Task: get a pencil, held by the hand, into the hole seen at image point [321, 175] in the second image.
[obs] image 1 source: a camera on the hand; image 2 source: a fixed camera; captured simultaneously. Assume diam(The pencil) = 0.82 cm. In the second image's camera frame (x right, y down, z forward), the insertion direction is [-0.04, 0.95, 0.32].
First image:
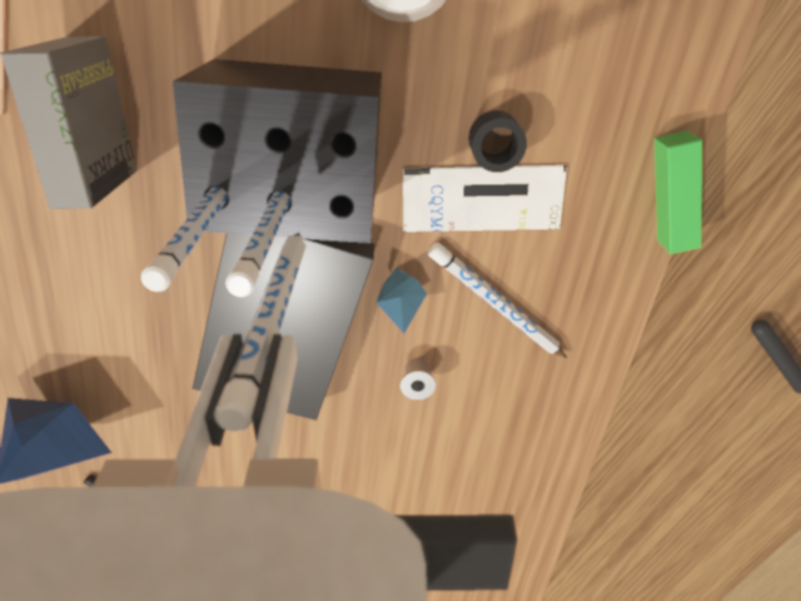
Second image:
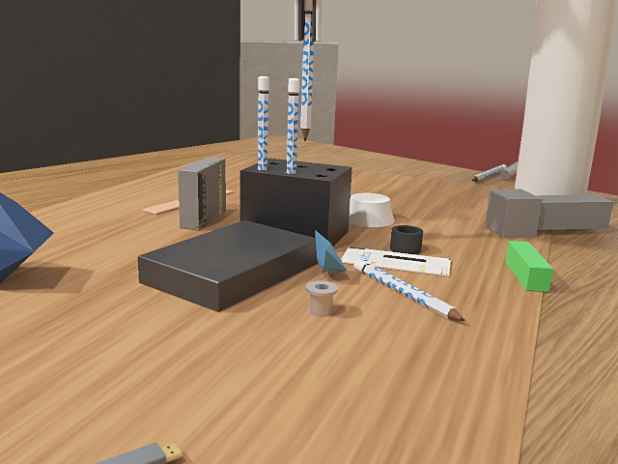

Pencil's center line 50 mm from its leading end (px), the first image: (275, 300)
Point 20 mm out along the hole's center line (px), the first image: (337, 225)
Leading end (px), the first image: (298, 233)
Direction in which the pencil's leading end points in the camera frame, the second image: [-0.04, 0.95, 0.32]
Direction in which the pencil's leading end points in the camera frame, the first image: [-0.01, -0.49, 0.87]
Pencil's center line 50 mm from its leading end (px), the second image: (307, 74)
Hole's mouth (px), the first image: (341, 206)
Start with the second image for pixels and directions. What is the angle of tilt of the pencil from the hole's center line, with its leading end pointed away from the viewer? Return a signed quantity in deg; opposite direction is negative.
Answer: 0
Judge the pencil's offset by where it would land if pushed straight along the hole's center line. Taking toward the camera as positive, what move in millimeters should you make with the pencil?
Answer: 3 mm
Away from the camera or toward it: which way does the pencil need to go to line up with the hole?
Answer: toward
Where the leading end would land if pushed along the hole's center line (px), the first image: (307, 208)
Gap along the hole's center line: 26 mm
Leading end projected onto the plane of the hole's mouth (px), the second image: (304, 174)
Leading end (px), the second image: (305, 141)
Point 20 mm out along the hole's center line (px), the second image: (322, 150)
